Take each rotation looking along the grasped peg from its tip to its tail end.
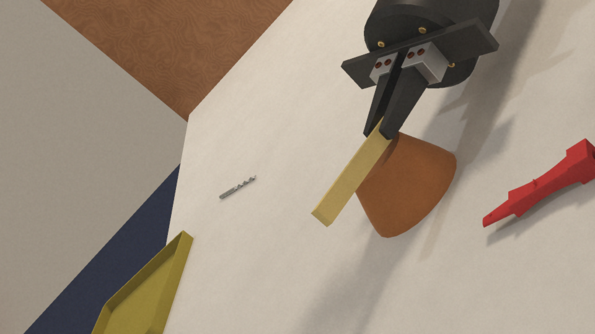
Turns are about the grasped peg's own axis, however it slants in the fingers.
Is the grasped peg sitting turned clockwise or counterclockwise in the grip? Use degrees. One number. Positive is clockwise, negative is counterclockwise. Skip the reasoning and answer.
-21
